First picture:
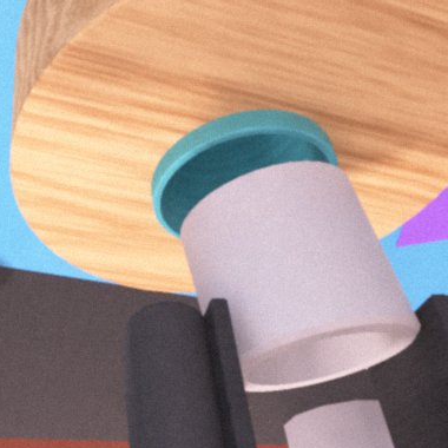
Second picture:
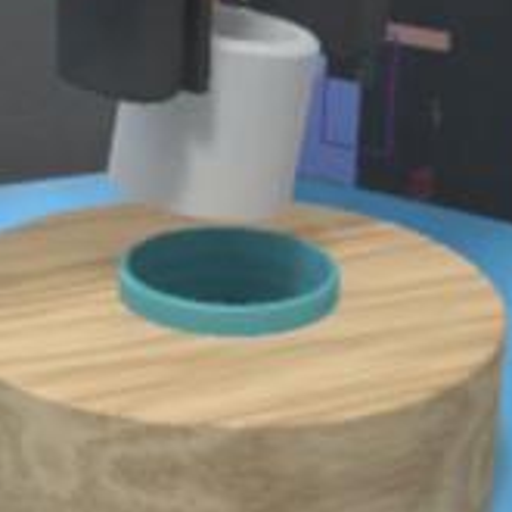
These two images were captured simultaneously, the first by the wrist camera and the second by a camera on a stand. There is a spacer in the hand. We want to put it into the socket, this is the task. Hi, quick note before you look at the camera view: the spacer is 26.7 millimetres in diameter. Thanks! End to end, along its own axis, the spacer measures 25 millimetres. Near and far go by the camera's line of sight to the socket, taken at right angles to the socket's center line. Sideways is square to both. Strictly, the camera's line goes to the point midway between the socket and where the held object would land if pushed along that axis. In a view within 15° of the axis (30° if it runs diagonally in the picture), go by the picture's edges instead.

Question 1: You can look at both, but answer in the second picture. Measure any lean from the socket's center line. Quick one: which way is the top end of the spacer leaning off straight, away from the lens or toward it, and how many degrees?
Away from the lens, 2.0°
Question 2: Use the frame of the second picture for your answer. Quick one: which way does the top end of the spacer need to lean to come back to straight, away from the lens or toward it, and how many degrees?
Toward the lens, 2.0°
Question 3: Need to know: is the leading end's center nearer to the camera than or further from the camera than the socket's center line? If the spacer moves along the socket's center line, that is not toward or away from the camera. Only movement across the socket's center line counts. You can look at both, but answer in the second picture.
further
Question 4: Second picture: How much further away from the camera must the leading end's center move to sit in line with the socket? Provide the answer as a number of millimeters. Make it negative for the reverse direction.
-4.3
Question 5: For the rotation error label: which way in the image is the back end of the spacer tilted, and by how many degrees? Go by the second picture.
Right, 8.4°
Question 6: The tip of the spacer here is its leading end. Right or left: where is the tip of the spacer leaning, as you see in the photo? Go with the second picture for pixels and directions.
left
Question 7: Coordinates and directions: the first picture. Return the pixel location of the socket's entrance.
(243, 196)
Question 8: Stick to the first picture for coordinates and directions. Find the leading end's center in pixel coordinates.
(262, 216)
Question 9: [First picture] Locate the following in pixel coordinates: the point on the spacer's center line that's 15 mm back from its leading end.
(294, 300)
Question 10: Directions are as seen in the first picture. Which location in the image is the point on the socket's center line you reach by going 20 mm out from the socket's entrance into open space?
(266, 291)
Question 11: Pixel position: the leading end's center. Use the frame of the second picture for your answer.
(198, 187)
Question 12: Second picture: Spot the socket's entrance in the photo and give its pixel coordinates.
(229, 264)
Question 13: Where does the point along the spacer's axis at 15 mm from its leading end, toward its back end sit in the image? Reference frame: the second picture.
(216, 89)
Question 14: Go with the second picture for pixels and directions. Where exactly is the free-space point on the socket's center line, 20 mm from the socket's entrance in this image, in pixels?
(233, 131)
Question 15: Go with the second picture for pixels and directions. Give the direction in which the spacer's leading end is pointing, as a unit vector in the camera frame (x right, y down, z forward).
[-0.18, 0.95, 0.25]
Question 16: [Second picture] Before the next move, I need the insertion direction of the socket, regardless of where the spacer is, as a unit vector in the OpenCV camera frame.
[-0.04, 0.96, 0.29]
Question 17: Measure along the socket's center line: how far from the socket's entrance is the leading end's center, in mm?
10.0 mm
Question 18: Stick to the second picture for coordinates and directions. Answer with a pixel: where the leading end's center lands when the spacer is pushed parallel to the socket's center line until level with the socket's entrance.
(196, 252)
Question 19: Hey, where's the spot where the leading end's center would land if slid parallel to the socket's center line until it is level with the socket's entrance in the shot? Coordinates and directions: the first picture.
(250, 171)
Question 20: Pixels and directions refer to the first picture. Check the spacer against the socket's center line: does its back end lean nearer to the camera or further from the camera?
further
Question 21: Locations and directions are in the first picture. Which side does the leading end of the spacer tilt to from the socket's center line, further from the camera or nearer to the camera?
nearer
